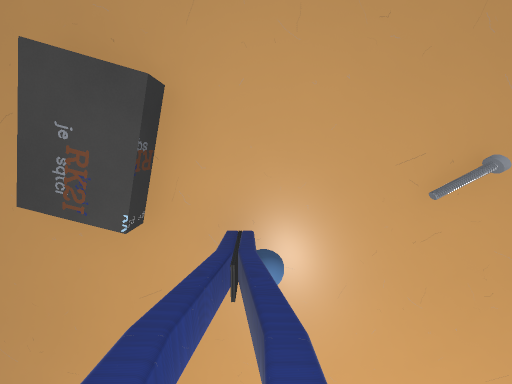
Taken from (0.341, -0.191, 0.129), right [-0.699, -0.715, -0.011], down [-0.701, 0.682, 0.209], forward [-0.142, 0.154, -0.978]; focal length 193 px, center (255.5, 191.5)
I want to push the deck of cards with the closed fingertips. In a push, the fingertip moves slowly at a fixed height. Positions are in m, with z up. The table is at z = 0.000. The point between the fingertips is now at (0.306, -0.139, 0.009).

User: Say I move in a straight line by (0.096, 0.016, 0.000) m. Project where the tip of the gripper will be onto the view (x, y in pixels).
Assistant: (111, 158)

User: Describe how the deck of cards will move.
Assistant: It slides along with almost no turn.

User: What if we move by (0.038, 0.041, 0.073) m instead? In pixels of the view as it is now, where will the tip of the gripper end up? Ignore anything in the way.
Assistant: (39, 358)
